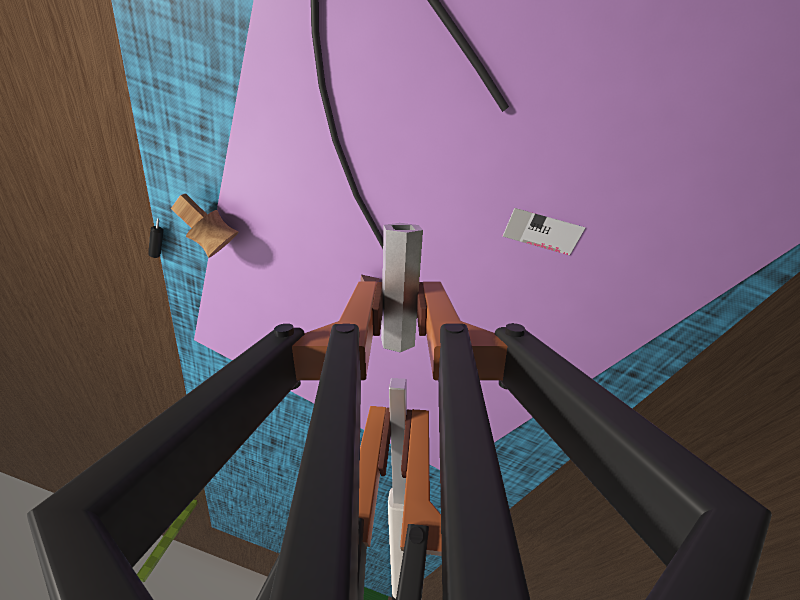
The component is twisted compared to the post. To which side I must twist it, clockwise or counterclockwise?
Clockwise

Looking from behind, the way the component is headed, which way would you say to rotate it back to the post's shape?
Clockwise.

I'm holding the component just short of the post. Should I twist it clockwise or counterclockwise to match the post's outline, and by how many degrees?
Clockwise, 16 degrees.

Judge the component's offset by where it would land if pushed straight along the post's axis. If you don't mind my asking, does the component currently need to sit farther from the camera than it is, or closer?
closer

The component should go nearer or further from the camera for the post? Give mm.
Nearer, 3.0 mm.

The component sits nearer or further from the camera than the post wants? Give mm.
Further, 3.0 mm.

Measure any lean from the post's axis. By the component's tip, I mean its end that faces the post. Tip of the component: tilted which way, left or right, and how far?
3° to the left

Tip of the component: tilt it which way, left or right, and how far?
3° to the right

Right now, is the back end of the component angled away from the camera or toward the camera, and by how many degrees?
Away from the camera, 3 degrees
